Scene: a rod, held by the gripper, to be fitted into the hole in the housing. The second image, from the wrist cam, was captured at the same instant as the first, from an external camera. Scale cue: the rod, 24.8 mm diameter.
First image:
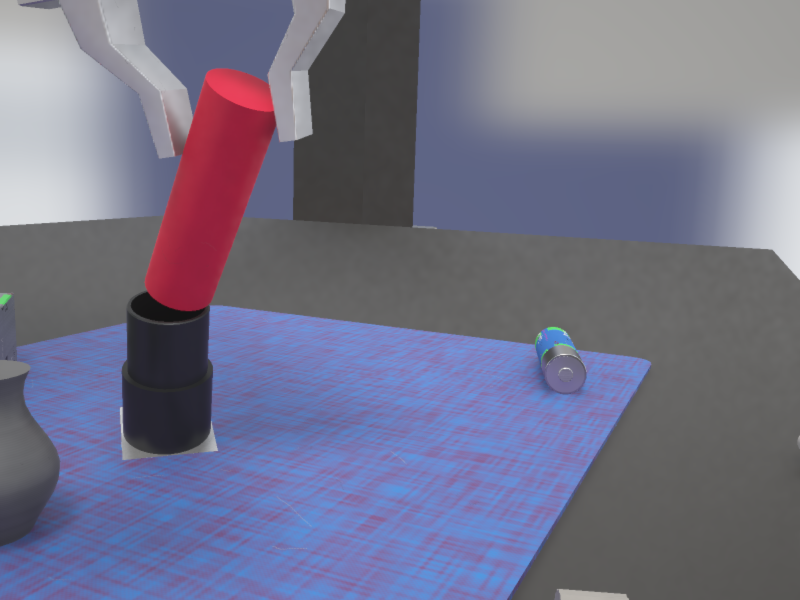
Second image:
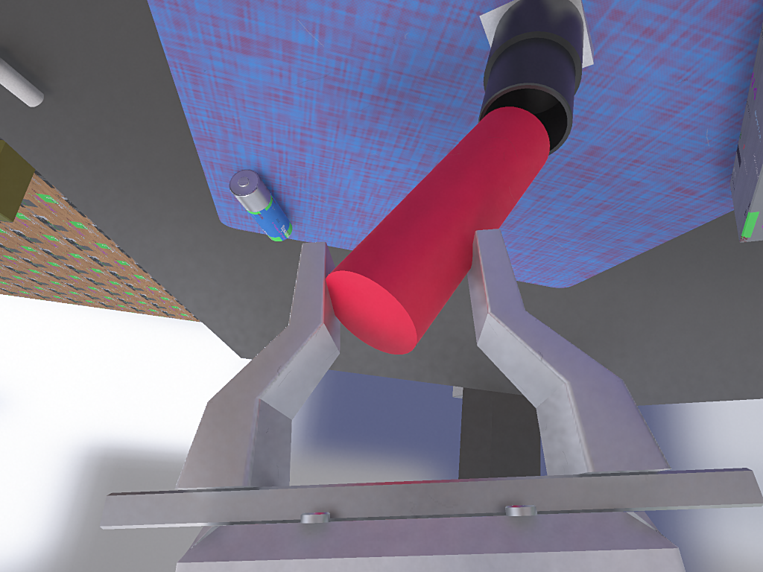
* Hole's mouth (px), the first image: (168, 304)
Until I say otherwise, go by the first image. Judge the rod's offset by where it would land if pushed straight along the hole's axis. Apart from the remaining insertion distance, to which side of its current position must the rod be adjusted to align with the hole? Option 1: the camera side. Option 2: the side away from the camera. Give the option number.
1
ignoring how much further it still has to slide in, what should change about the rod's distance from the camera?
make it closer
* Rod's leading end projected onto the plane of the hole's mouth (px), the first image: (179, 302)
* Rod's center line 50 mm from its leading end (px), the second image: (436, 233)
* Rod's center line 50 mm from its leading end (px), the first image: (217, 174)
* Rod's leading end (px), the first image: (179, 287)
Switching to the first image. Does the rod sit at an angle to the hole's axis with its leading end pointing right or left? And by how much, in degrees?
Left, 13°
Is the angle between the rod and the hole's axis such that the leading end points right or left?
Left
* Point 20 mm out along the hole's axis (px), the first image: (169, 254)
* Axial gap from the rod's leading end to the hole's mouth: 6.2 mm
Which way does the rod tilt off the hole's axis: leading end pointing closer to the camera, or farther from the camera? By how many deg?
Farther, 14°
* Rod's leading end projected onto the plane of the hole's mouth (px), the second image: (512, 133)
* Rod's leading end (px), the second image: (510, 145)
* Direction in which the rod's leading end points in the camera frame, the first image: [-0.40, 0.74, 0.54]
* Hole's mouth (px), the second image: (523, 126)
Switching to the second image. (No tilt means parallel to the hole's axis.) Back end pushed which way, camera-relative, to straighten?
Away from the camera.
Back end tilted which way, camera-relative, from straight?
Toward the camera.
